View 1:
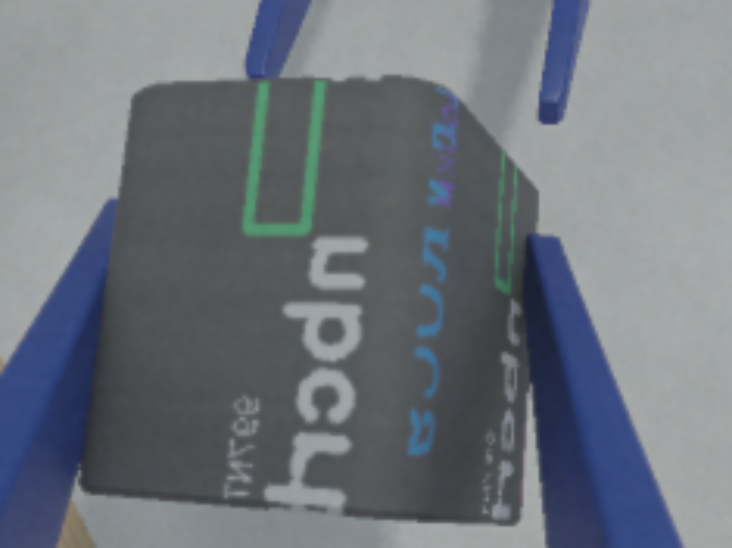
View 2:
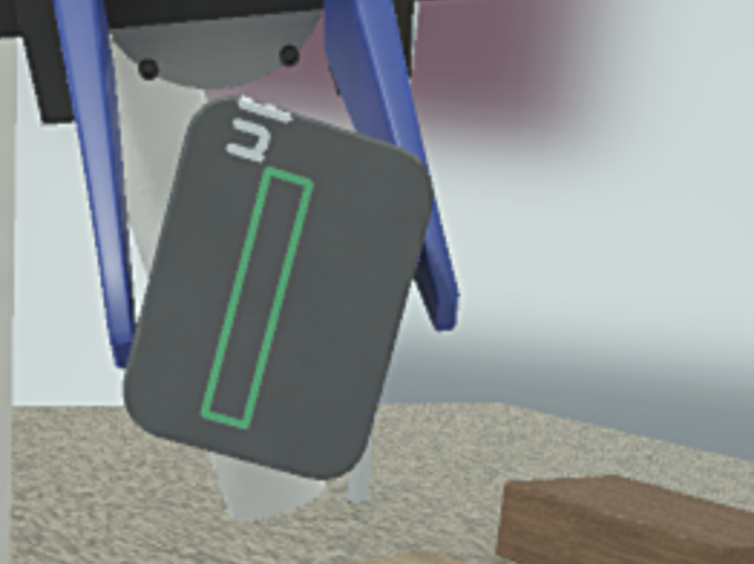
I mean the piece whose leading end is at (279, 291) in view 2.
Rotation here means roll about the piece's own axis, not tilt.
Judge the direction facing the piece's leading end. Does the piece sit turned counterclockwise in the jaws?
no

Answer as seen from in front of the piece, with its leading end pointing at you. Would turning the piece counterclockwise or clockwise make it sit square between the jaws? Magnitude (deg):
counterclockwise, 23 degrees

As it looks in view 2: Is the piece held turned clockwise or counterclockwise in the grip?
clockwise

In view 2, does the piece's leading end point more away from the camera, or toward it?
toward

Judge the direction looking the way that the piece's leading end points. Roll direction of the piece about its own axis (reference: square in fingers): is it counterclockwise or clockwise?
counterclockwise
